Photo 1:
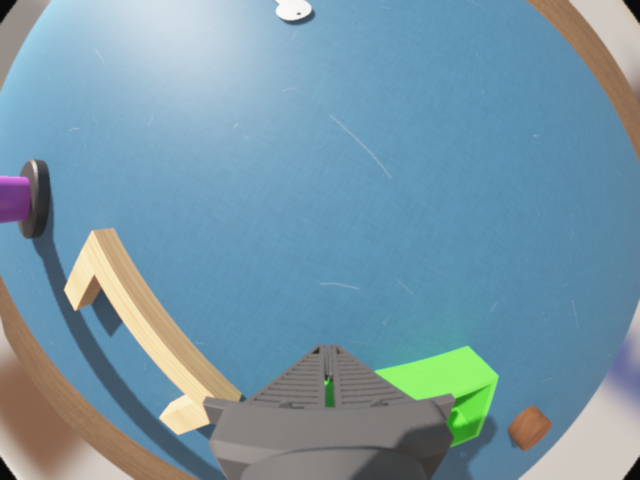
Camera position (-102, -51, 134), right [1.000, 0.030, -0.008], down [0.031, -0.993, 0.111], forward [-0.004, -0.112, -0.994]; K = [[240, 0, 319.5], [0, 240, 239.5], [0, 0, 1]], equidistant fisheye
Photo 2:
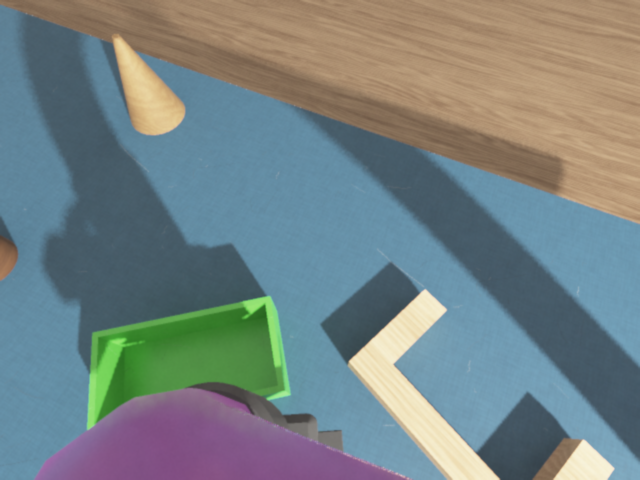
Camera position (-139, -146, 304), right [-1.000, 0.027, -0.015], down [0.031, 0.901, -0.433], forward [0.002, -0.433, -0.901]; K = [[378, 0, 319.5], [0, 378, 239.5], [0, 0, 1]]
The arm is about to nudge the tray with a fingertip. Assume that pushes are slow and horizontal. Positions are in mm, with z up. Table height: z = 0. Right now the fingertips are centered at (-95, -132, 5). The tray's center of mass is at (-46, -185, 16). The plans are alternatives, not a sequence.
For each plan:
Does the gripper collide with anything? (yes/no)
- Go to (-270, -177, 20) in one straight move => yes
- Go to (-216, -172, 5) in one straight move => yes
